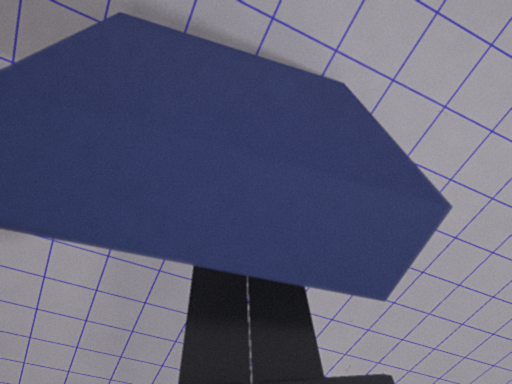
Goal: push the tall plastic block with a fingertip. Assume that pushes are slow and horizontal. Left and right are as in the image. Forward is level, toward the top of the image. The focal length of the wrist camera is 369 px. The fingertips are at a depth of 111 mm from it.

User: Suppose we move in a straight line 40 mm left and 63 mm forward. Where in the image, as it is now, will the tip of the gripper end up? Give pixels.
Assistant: (46, 31)

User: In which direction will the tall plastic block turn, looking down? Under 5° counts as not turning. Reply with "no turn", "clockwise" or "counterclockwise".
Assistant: clockwise
